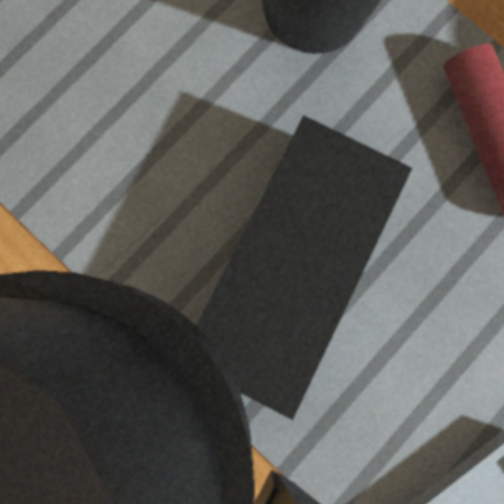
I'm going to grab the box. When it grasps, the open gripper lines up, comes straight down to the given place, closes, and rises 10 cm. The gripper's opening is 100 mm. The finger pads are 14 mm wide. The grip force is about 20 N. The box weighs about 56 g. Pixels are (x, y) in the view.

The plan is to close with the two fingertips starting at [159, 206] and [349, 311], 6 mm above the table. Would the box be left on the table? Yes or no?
No
